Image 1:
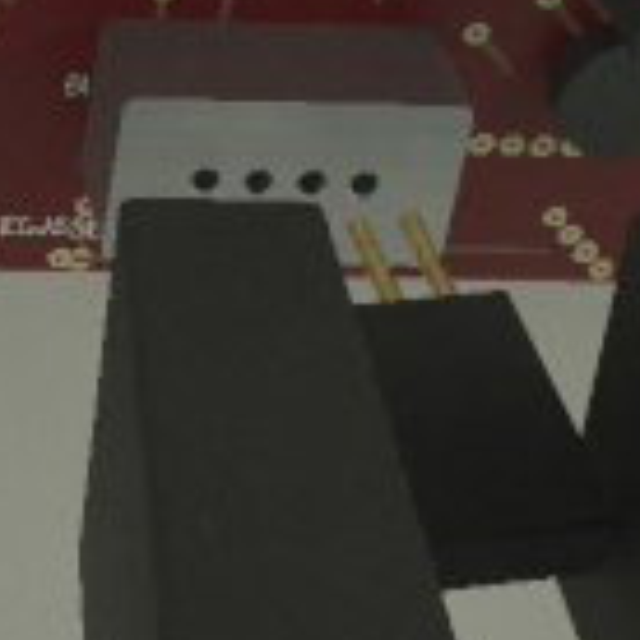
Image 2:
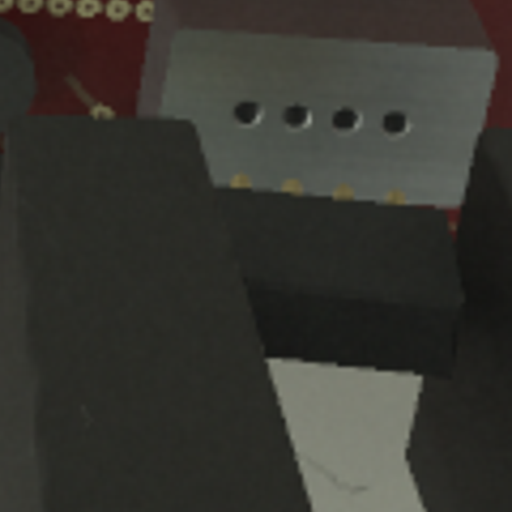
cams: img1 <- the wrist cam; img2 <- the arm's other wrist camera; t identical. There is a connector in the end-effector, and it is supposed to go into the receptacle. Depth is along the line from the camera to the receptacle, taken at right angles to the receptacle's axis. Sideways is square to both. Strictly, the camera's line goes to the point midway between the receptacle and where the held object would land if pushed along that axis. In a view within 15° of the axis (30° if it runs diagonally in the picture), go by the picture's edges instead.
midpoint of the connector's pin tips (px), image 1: (330, 227)
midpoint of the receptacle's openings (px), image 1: (285, 184)
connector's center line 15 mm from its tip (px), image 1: (439, 464)
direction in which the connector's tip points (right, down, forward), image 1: [-0.19, -0.75, 0.63]
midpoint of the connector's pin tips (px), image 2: (317, 191)
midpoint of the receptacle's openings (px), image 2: (321, 119)
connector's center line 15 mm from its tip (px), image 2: (324, 286)
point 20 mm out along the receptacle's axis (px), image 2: (385, 310)
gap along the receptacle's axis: 6 mm
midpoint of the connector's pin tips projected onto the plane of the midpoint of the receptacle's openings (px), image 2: (301, 140)
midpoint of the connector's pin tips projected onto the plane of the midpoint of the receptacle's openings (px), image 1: (306, 161)
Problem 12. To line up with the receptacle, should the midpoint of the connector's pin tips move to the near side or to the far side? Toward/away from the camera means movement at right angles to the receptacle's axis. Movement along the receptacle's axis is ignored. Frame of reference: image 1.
far side
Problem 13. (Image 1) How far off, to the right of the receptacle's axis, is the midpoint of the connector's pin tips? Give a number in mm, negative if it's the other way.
1
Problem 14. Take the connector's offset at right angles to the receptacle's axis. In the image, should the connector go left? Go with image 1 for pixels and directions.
Yes
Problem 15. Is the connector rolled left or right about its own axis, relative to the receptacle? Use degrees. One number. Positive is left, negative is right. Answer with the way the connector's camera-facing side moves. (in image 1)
1
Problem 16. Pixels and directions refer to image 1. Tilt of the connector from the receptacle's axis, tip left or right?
left
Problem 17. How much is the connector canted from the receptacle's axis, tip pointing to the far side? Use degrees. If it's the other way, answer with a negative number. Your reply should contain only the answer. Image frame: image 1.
-12
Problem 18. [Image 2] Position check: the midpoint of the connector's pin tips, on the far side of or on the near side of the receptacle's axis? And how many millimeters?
1 mm to the far side
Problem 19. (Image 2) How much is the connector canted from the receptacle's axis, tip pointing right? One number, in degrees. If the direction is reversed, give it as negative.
4
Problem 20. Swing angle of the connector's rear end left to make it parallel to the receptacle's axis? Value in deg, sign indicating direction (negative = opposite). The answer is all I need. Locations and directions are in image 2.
-4
